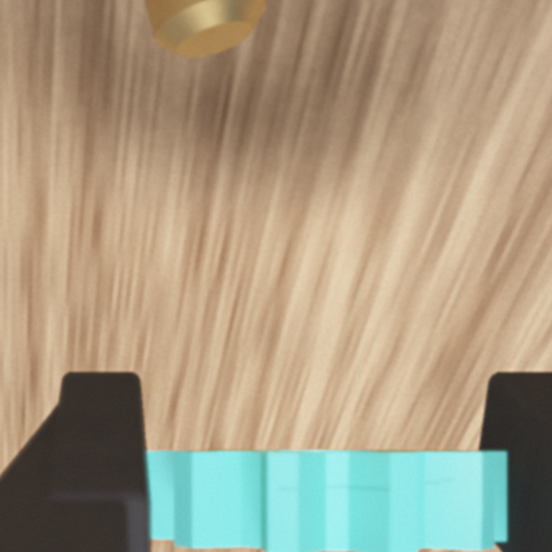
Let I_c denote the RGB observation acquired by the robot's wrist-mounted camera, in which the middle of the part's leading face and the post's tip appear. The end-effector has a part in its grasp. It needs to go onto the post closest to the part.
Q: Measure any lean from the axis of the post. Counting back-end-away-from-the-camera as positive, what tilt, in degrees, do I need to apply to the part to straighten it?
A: 3 degrees
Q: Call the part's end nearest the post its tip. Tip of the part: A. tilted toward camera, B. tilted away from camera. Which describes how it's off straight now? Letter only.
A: B
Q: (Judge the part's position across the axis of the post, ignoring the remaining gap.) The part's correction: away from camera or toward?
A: Toward the camera.
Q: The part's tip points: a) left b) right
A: b
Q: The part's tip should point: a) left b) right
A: a
